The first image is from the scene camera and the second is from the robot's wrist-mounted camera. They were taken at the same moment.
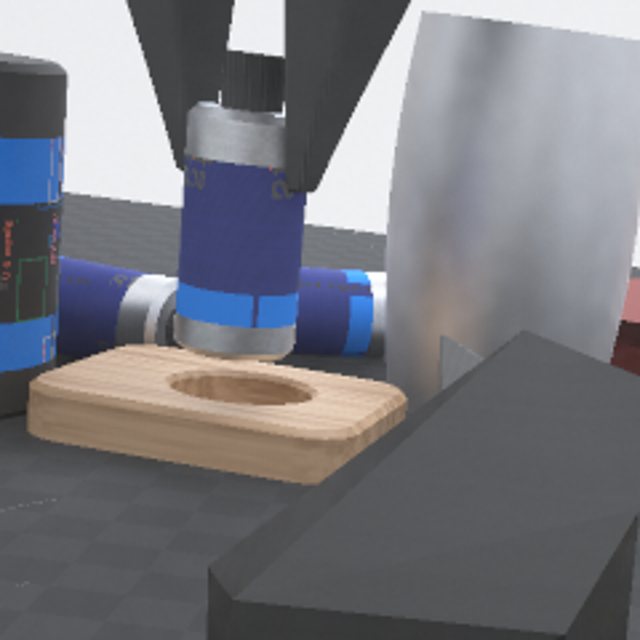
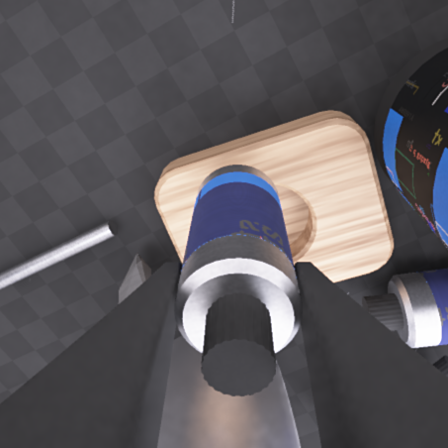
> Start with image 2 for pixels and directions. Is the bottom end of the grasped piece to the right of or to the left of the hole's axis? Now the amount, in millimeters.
9.3 mm left
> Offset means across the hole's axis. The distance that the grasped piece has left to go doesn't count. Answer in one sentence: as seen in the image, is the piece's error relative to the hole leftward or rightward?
Its error is leftward.
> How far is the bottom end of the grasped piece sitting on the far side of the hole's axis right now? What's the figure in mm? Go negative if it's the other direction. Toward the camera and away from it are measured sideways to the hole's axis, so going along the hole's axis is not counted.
-18.5
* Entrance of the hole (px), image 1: (242, 386)
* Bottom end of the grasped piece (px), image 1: (233, 350)
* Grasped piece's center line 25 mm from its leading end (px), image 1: (241, 241)
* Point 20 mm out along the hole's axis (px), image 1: (248, 305)
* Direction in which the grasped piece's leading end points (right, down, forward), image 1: [-0.13, 0.96, 0.27]
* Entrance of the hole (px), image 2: (266, 228)
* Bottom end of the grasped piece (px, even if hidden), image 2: (237, 200)
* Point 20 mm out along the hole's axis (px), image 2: (271, 259)
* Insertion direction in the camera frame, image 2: [0.01, -0.34, 0.94]
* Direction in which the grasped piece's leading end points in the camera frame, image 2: [0.01, -0.34, 0.94]
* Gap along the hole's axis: 12.7 mm
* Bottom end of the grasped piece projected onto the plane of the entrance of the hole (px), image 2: (237, 184)
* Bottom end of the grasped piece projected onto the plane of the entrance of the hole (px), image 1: (229, 405)
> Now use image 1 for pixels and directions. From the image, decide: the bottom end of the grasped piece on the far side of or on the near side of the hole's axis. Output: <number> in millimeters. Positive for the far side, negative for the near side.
-20.5
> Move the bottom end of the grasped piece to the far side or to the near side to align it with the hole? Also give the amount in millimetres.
20.5 mm to the far side
